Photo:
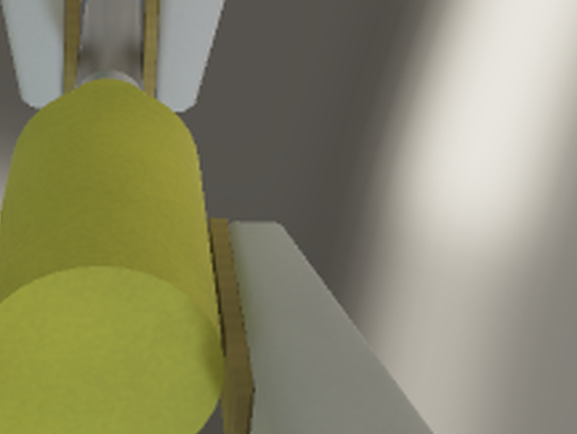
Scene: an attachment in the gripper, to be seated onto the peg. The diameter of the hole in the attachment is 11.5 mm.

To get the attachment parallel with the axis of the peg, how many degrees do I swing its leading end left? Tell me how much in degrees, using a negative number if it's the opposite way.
0
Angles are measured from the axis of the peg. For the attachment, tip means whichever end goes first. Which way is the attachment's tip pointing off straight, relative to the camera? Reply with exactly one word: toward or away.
toward
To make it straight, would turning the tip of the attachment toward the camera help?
No
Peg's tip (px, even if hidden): (108, 106)
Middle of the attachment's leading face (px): (107, 124)
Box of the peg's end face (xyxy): [80, 80, 136, 132]
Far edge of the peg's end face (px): (107, 132)
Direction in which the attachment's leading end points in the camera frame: [-0.09, -0.36, 0.93]
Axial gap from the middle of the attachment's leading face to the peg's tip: 7.5 mm
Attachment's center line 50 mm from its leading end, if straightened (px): (100, 301)
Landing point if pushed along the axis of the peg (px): (108, 106)
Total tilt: 4 deg
